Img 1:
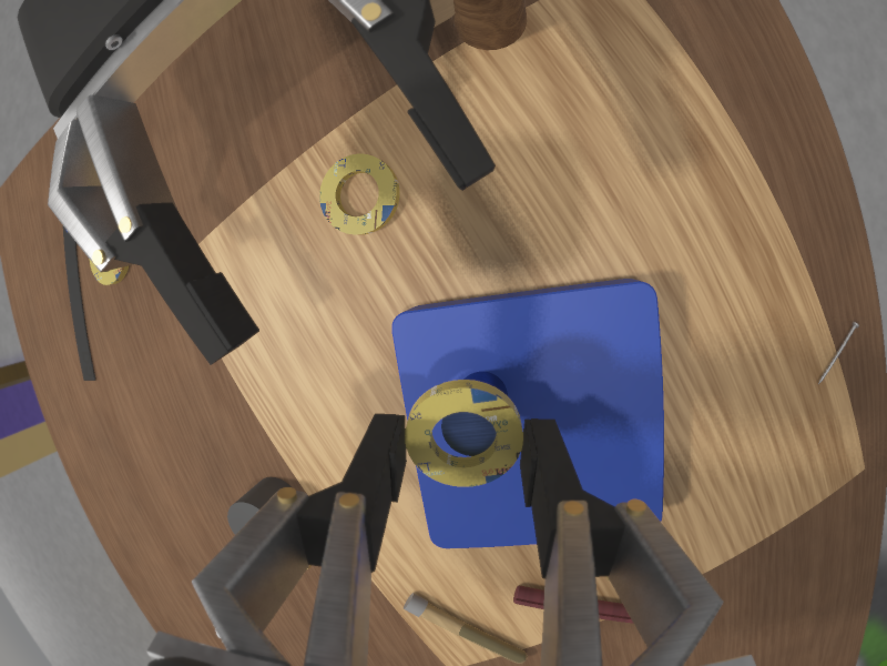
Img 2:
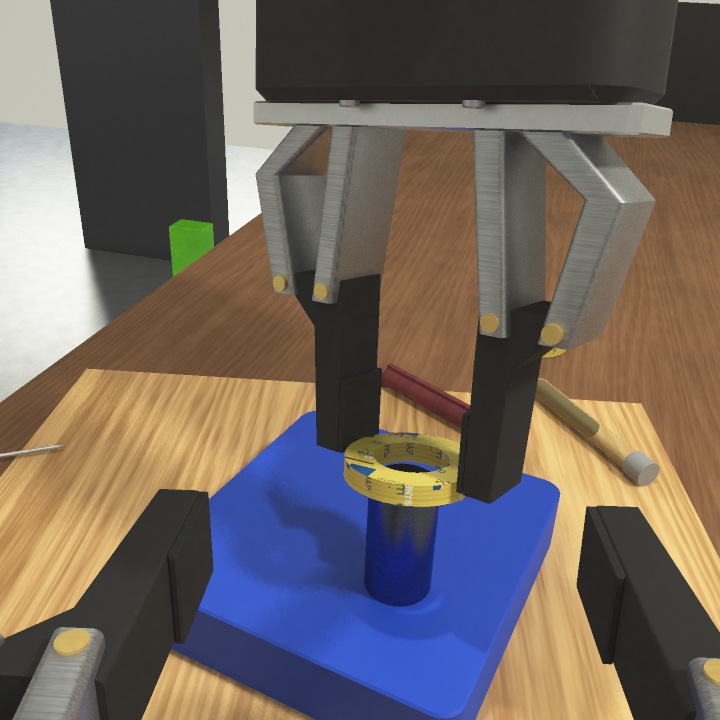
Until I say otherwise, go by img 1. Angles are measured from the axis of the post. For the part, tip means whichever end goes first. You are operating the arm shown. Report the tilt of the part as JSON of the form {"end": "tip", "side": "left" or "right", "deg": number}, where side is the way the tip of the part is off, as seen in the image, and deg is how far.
{"end": "tip", "side": "left", "deg": 9.5}
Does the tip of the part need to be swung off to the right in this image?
Yes.
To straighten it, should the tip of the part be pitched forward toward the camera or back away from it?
The tip should be pitched back away from the camera.
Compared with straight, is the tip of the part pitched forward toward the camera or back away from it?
The tip is pitched forward toward the camera.
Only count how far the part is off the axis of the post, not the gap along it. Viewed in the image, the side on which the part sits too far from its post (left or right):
Left
